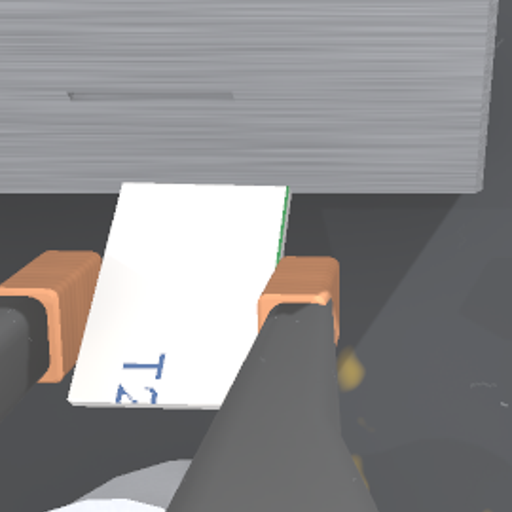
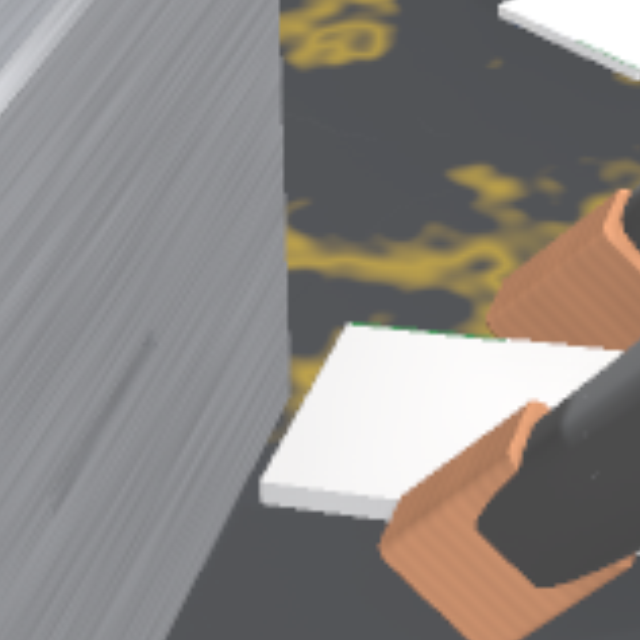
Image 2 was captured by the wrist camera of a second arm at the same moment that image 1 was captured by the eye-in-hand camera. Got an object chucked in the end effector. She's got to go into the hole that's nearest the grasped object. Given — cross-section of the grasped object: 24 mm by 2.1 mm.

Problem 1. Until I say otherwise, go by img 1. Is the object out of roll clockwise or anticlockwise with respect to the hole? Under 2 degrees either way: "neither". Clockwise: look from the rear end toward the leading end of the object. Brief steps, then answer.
Across its leading end, its midline runs from (124, 185) to (290, 189)
Matched to the hole, that would run from (125, 185) to (290, 189)
So it's rolled about 0°
=> neither
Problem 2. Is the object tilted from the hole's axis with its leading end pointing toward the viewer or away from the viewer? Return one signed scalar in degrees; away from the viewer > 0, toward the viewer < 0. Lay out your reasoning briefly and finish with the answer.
Leading end at (207, 187)
30 mm back along its center line: (168, 390)
If it were straight, that would be at (177, 394)
The difference has a component of 3.0 px toward the viewer
At about 2.23 px/mm, that's 3.0 / 2.23 = 1.3 mm
Its rear end leans asin(1.3 / 30) = 2° that way, so its leading end points away from the viewer
=> 2
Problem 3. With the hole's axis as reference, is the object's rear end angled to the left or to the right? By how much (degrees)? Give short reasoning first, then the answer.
Leading end at (207, 187)
30 mm back along its center line: (168, 390)
If it were straight, that would be at (177, 394)
The difference has a component of 9.7 px to the left
At about 8.12 px/mm, that's 9.7 / 8.12 = 1.2 mm
Its rear end leans asin(1.2 / 30) = 2° that way, so its leading end points to the right
=> 2 degrees left
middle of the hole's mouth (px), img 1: (151, 96)
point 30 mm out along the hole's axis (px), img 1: (114, 285)
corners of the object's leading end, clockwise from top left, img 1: (123, 181), (289, 185), (291, 193), (126, 189)
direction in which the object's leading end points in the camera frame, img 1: [0.02, -0.82, 0.57]
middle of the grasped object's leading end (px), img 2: (305, 408)
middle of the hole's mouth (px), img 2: (106, 416)
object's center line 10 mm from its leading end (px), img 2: (423, 422)
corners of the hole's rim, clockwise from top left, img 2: (155, 321), (157, 347), (53, 519), (50, 491)
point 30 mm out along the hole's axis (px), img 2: (477, 475)
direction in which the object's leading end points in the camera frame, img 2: [-0.93, -0.07, 0.36]
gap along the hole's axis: 13.6 mm
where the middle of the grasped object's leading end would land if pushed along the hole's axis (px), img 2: (147, 384)
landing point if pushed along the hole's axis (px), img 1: (219, 108)
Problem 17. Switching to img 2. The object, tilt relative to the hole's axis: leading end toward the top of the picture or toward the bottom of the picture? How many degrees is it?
2 degrees down
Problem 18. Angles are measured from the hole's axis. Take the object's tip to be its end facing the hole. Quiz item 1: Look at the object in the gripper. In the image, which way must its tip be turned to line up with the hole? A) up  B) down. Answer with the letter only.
A
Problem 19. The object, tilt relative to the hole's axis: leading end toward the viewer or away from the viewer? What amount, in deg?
3 degrees away
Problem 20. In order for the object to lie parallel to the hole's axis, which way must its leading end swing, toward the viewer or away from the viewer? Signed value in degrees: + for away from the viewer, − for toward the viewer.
-3
